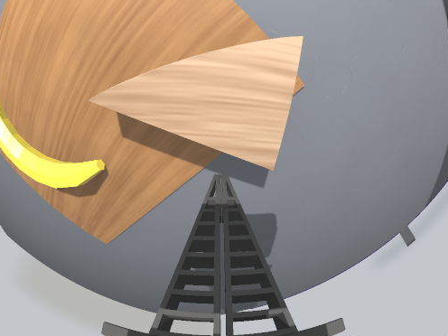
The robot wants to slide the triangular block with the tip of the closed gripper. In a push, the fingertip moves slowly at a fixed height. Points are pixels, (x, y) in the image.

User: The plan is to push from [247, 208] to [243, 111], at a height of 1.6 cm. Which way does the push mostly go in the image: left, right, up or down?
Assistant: up

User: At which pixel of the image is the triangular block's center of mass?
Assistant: [217, 95]

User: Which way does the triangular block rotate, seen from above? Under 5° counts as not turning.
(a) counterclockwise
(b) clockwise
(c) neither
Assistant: a
